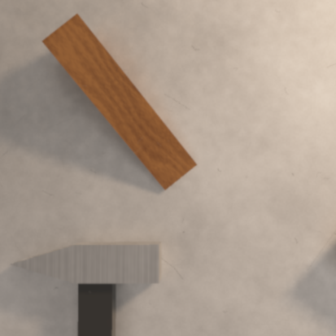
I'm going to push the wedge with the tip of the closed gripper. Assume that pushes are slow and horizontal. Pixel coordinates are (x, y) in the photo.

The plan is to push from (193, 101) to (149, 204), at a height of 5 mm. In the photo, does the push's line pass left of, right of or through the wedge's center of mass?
Right of it

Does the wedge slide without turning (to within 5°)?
No
